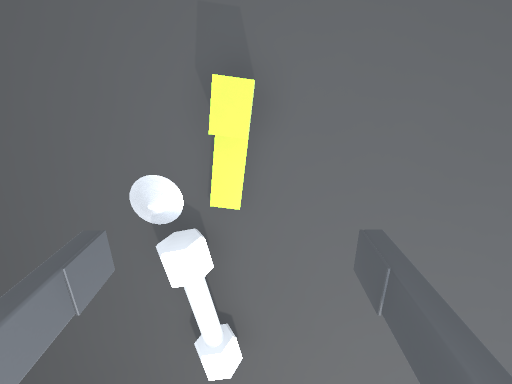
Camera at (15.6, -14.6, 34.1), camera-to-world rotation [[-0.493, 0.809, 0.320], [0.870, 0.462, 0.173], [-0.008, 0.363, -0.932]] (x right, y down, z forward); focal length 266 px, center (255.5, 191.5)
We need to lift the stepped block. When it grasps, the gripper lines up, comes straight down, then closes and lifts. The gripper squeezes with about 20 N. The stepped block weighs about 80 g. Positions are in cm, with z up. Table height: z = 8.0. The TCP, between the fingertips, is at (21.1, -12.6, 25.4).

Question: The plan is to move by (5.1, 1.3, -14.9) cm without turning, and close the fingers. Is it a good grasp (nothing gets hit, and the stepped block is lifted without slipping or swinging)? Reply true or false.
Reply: false

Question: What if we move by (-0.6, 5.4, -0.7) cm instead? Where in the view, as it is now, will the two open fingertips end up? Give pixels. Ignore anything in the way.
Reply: (242, 283) and (459, 283)

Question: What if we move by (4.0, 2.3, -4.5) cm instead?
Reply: (164, 273) and (320, 272)

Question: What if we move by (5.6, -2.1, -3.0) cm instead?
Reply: (70, 278) and (242, 278)
